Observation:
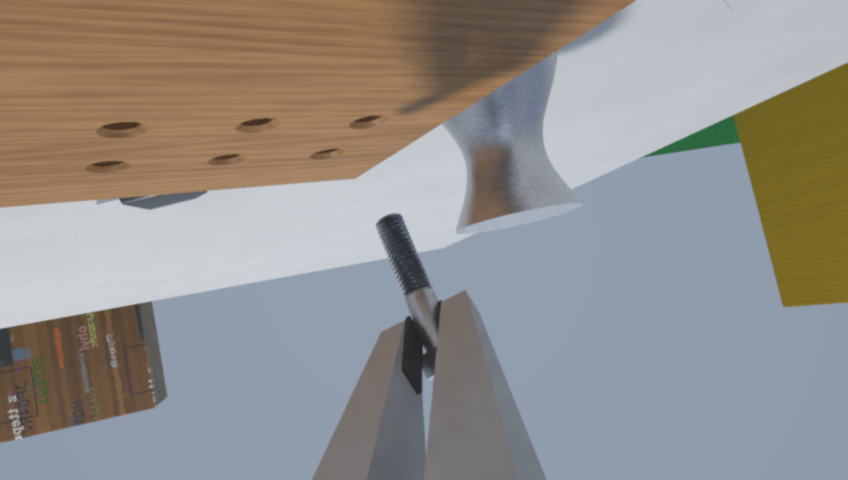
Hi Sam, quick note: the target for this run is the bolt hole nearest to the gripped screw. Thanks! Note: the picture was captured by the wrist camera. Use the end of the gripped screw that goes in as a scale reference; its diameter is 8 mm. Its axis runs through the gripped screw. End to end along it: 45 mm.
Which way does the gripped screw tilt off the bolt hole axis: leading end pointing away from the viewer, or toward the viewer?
away

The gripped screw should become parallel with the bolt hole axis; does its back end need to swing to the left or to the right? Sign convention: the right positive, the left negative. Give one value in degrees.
-10

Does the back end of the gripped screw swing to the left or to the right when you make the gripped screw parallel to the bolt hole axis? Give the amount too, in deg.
left, 10 deg
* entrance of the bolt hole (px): (368, 122)
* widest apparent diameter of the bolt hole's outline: 30 px
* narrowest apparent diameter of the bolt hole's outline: 9 px
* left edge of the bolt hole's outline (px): (353, 125)
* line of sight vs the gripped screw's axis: 64 deg
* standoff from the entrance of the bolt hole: 27.5 mm
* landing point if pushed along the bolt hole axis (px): (368, 123)
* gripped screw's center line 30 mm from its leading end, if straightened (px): (410, 330)
